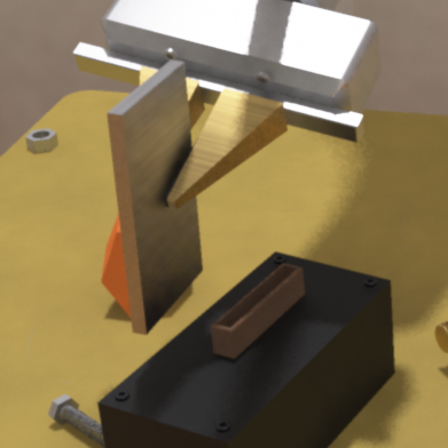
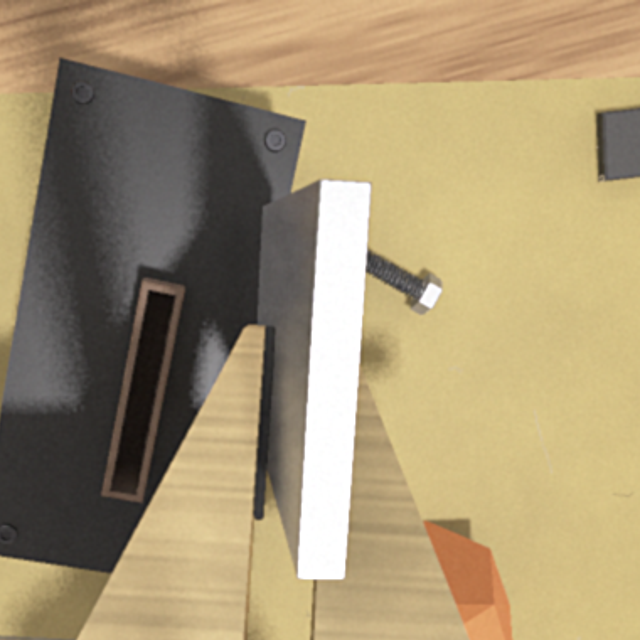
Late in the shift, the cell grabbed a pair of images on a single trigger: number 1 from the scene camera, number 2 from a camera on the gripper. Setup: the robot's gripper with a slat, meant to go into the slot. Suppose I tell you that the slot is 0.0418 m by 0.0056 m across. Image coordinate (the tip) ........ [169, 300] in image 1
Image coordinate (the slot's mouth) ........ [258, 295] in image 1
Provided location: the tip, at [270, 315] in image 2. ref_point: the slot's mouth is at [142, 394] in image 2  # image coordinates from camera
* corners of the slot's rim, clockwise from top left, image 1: [216, 324], [284, 264], [297, 268], [230, 327]
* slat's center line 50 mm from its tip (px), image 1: [155, 172]
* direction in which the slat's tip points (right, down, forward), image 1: [-0.04, 0.88, 0.47]
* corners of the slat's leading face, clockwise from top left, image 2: [262, 206], [289, 208], [278, 419], [252, 418]
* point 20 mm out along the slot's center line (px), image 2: [138, 416]
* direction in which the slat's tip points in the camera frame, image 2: [-0.10, -0.19, 0.98]
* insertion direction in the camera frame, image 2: [-0.14, -0.20, 0.97]
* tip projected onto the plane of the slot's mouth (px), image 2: [268, 313]
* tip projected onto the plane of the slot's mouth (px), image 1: [170, 311]

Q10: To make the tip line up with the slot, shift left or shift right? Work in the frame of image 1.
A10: right

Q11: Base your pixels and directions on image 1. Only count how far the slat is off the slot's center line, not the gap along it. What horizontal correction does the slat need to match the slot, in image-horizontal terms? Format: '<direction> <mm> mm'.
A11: right 29.8 mm

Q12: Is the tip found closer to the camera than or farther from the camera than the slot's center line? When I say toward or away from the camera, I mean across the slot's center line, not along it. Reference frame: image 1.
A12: closer

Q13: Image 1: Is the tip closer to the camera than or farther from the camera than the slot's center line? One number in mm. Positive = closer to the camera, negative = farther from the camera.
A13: 3.3

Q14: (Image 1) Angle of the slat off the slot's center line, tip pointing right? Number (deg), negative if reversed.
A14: -1

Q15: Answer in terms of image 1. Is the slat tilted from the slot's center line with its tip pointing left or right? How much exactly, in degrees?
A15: left, 1°

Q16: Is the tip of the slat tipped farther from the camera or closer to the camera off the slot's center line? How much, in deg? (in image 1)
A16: farther, 1°

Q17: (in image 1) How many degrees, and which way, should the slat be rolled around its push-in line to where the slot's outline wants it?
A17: 10° clockwise.

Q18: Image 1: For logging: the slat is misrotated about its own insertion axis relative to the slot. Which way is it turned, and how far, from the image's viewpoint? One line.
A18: counterclockwise 10 degrees

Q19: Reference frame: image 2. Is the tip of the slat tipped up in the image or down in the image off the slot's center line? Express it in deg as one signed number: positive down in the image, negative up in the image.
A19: 0
